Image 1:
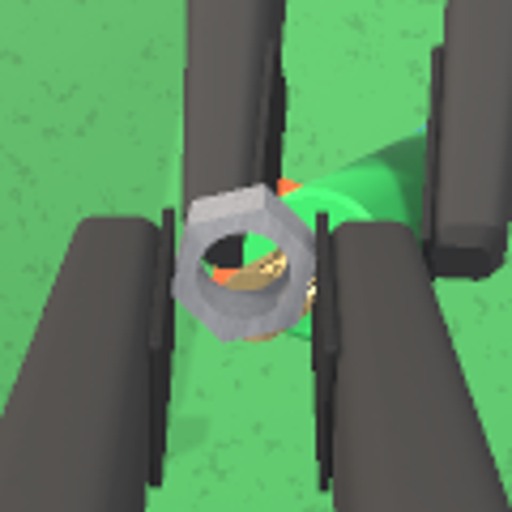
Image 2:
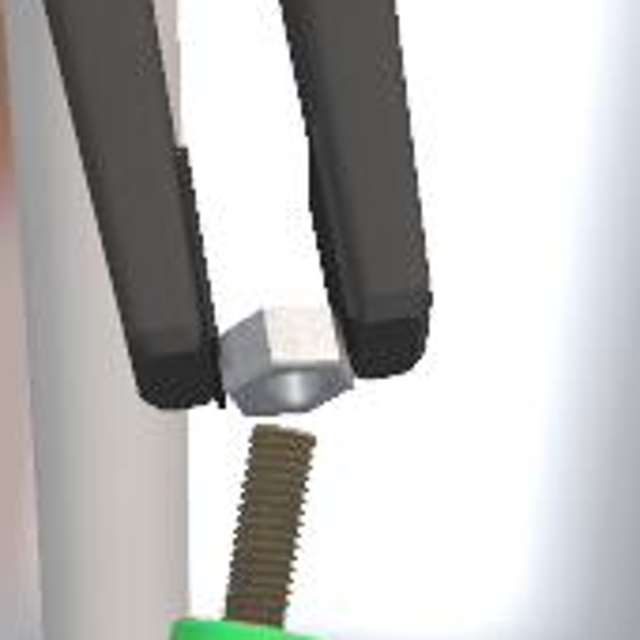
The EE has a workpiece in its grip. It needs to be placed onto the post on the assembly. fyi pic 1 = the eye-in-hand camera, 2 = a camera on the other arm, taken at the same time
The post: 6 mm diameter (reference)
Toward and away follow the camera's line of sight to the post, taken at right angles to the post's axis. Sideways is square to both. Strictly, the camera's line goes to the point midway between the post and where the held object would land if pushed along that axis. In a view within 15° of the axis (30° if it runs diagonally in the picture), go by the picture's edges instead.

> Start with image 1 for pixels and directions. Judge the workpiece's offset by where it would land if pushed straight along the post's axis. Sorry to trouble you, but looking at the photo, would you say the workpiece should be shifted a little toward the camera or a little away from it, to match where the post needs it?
away

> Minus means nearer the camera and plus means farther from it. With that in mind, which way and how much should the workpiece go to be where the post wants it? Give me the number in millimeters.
+3 mm

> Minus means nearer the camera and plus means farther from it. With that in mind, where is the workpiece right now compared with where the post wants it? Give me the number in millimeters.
-3 mm

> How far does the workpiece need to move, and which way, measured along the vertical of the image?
4 mm toward the bottom

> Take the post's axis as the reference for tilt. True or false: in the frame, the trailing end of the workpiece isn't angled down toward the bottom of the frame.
False

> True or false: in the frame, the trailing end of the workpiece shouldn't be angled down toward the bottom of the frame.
True

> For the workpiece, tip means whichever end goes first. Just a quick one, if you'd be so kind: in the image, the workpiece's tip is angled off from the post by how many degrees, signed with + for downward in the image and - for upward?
-20°

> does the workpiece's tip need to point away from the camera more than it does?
no

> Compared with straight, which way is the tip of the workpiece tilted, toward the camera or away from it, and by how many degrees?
Away from the camera, 9°

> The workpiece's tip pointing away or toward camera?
away
